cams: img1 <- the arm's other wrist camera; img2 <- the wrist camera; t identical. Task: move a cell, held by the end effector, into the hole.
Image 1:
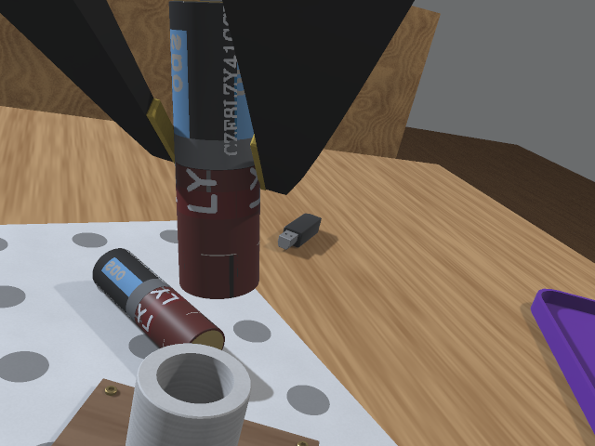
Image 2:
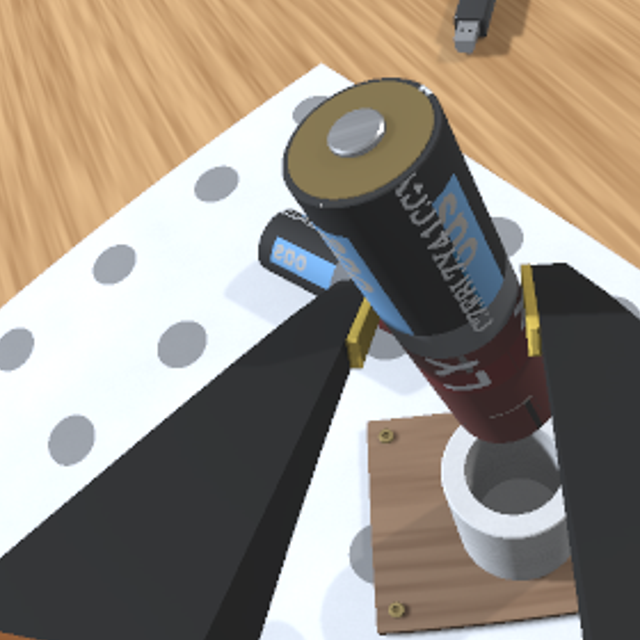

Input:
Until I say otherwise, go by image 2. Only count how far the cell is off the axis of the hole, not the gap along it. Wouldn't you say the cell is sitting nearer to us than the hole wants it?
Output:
No

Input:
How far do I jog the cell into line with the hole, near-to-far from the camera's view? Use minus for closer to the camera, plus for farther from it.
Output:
-4 mm

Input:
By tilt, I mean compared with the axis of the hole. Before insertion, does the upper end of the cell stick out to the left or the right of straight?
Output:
left

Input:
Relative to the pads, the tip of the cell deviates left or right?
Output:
Right

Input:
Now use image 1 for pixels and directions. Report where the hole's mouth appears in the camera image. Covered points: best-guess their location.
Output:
[196, 376]

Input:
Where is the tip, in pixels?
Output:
[219, 282]

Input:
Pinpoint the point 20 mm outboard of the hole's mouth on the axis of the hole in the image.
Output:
[208, 316]

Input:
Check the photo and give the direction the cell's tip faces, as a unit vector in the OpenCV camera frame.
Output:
[-0.04, 0.94, 0.33]

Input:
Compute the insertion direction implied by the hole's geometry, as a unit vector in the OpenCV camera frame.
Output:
[-0.24, 0.90, 0.36]

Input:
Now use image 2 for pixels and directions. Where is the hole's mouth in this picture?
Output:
[514, 468]

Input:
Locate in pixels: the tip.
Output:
[506, 392]

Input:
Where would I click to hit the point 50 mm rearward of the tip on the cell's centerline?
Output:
[414, 234]

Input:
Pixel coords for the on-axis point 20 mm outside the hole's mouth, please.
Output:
[509, 430]

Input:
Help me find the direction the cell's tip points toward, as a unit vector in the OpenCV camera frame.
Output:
[0.26, 0.57, 0.78]

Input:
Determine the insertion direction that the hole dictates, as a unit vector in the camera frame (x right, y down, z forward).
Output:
[0.05, 0.60, 0.80]

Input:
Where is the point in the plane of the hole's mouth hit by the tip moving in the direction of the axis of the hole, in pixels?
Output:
[513, 450]

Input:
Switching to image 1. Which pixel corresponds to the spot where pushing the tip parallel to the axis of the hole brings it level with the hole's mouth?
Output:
[201, 368]

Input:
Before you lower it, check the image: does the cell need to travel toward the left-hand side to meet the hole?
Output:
Yes

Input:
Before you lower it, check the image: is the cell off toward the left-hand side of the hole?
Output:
No

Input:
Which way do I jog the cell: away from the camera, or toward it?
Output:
toward

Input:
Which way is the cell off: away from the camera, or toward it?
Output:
away
